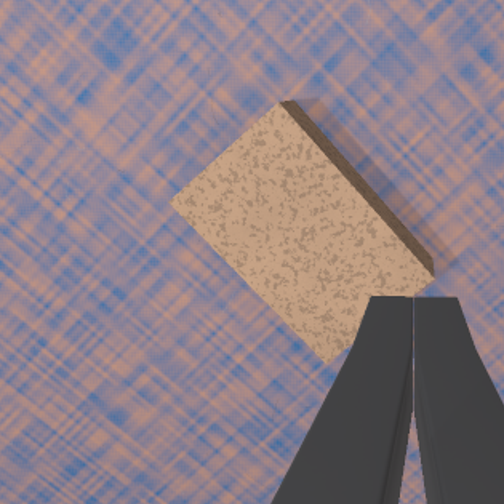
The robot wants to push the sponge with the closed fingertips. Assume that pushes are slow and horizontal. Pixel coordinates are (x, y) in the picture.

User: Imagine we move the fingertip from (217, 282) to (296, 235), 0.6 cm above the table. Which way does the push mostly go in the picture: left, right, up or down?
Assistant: right

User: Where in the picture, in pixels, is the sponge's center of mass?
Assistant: (310, 232)

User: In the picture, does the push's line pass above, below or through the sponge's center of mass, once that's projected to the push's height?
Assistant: Through it

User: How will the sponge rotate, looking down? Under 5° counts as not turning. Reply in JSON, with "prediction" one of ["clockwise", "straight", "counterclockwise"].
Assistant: {"prediction": "straight"}
